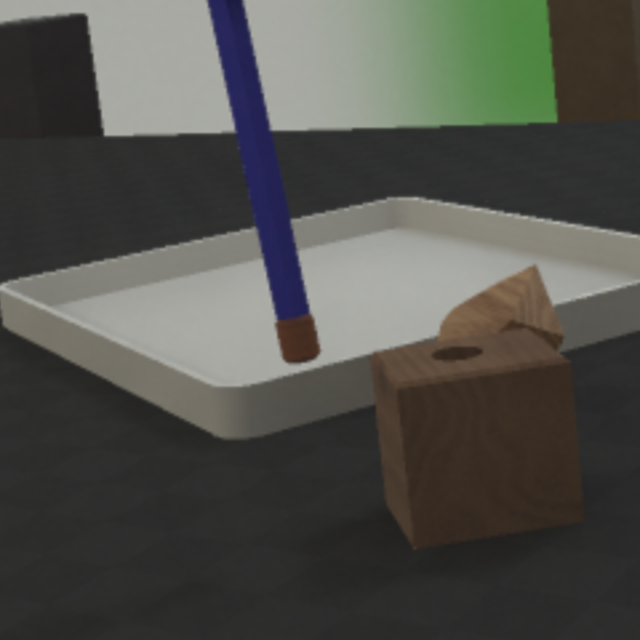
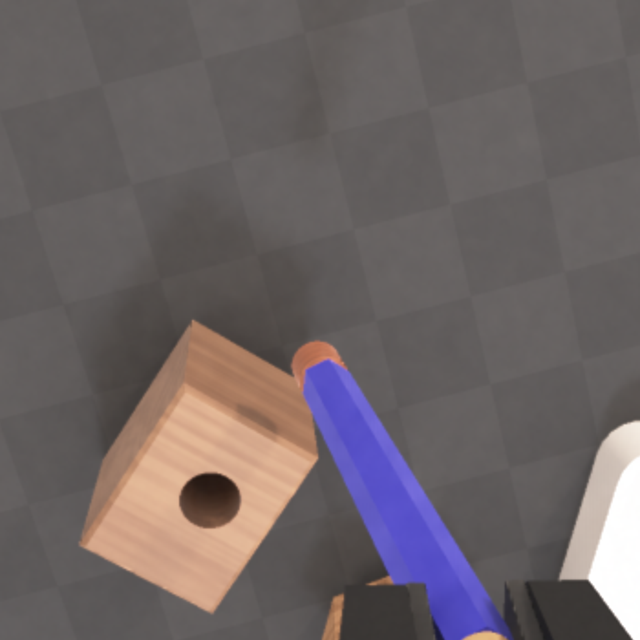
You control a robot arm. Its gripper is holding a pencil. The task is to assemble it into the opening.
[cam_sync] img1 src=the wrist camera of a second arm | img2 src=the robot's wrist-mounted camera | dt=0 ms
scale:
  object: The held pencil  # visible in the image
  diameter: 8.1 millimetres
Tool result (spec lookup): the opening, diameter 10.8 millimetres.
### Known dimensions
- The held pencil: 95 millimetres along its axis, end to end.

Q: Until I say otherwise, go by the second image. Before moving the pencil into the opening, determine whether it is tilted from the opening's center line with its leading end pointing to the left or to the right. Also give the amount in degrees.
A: left, 7.0°

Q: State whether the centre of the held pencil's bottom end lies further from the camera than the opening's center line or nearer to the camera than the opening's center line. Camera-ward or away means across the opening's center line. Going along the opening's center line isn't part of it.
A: nearer

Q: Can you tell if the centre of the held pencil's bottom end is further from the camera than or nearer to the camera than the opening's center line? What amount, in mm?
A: nearer, 25.9 mm
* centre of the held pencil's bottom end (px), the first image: (302, 360)
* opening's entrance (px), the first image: (456, 353)
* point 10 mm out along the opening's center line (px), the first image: (451, 306)
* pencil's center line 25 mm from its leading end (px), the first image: (277, 241)
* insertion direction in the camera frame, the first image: [0.12, 0.97, 0.19]
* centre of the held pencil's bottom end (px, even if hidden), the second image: (314, 362)
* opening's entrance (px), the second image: (210, 500)
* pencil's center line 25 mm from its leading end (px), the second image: (346, 420)
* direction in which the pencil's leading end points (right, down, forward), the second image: [-0.20, -0.23, 0.95]
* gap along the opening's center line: 3.2 mm
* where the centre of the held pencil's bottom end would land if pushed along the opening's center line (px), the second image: (313, 355)
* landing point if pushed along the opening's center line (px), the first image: (304, 375)

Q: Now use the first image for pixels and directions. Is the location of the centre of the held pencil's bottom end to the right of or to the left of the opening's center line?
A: left
